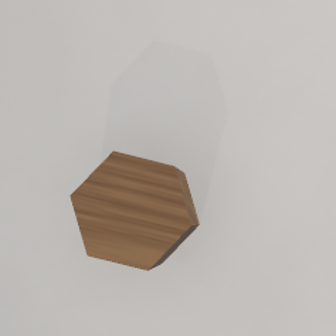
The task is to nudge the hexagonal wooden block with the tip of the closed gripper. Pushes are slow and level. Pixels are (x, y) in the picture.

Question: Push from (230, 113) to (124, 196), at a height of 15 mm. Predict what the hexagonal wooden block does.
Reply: It slides, and turns counterclockwise by about 25° (seen from above).
